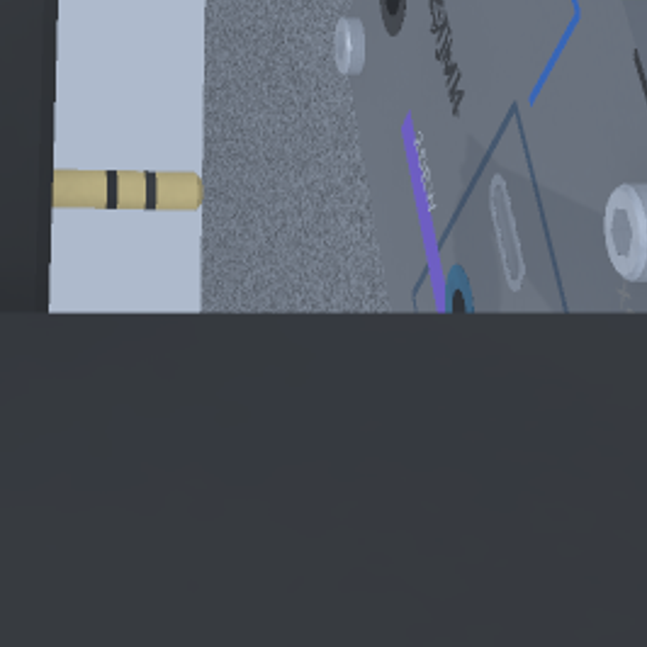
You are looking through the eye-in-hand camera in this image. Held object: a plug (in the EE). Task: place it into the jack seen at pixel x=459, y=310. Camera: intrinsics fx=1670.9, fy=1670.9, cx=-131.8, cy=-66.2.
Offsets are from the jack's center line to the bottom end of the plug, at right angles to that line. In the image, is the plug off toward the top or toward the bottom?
Top
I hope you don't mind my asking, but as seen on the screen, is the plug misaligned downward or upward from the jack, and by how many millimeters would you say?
Upward, 10.5 mm
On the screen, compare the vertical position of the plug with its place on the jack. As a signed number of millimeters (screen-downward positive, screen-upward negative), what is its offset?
-10.5 mm
